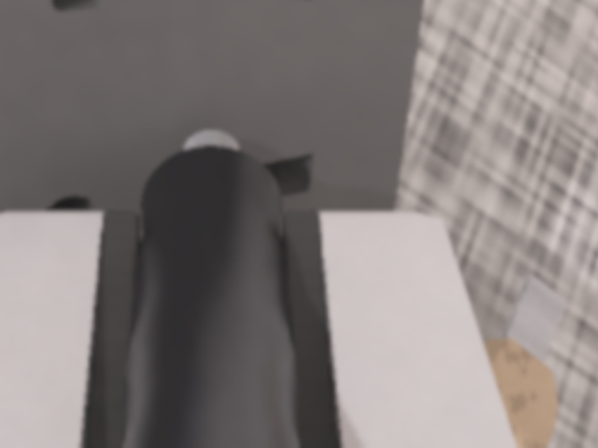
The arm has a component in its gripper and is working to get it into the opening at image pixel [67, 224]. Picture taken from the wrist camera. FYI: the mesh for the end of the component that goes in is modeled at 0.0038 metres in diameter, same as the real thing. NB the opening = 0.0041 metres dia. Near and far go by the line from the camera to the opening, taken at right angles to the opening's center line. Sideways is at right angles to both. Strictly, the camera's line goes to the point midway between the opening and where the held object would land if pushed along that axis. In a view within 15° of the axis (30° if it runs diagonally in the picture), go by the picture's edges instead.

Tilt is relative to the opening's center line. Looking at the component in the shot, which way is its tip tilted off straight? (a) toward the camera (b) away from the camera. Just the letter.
b
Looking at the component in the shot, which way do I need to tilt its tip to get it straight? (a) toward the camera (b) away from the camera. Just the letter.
a
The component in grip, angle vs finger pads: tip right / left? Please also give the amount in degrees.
0°
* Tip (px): x=211, y=154
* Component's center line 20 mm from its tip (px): x=211, y=357
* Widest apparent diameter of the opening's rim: 66 px
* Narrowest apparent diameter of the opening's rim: 49 px
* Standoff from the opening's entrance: 1.4 mm
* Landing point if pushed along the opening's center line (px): x=201, y=144
